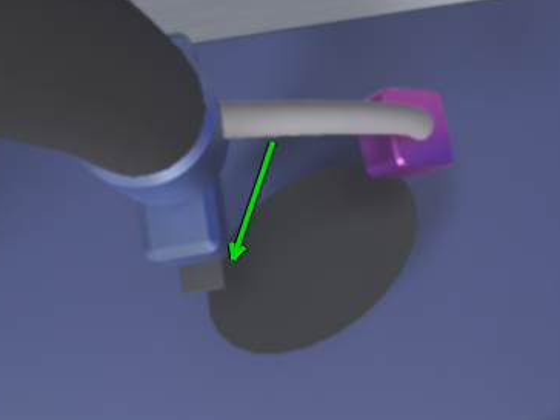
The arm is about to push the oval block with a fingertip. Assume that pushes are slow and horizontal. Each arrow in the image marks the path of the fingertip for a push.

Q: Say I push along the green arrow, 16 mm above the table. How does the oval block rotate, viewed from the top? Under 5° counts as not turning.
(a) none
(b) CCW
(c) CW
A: b

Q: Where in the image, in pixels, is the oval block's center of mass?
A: (313, 258)

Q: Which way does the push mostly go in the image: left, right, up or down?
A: down

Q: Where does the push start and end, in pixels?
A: From (272, 143) to (233, 257)
